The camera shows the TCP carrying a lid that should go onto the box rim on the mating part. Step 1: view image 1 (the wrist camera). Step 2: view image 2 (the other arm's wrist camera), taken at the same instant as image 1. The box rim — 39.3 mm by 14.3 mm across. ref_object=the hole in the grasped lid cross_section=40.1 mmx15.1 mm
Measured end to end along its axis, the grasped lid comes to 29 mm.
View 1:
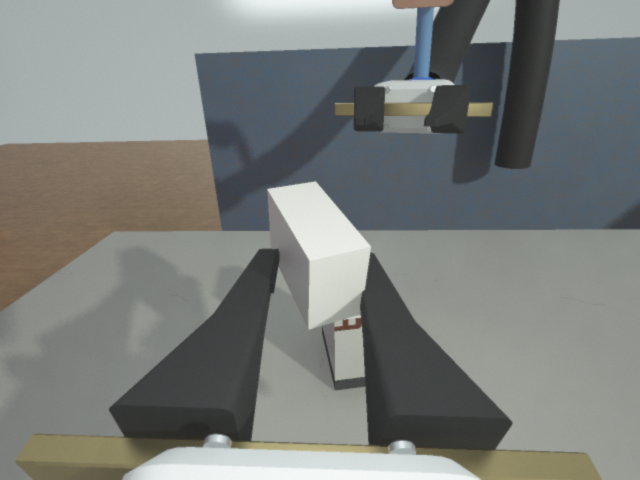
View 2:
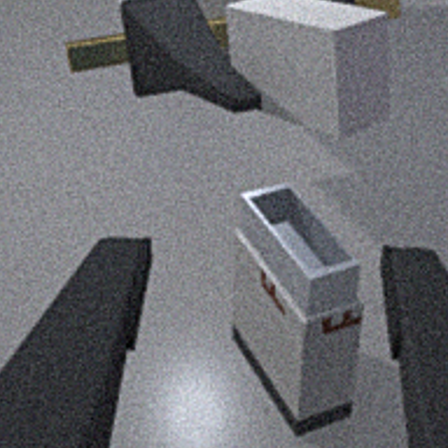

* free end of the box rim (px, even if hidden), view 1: (344, 268)
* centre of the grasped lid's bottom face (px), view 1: (311, 279)
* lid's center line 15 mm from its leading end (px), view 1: (312, 248)
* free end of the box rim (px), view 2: (298, 227)
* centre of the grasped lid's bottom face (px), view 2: (310, 111)
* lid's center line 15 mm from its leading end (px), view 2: (306, 59)
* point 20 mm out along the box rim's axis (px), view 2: (302, 162)
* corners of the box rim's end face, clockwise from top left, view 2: (241, 193), (288, 182), (360, 264), (309, 279)
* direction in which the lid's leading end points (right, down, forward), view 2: [0.08, 0.89, 0.45]
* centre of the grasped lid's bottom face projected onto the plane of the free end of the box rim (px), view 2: (307, 153)
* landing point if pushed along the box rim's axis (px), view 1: (312, 311)
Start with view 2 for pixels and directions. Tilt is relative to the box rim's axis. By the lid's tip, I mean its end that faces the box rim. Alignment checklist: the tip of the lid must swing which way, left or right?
left
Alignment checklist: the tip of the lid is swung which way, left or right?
right
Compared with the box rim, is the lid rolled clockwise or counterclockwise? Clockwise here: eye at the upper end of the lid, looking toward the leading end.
counterclockwise
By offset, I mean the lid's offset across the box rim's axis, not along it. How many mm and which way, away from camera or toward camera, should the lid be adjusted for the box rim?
36 mm toward the camera.
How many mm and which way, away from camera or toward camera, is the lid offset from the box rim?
36 mm away from the camera.
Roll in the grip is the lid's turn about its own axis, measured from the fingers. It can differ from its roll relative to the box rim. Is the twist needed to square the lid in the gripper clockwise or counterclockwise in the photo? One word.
clockwise
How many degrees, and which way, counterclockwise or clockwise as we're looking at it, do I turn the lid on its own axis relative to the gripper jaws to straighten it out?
23 degrees clockwise
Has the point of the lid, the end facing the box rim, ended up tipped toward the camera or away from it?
Toward the camera
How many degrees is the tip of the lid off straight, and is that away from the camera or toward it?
9°, toward the camera
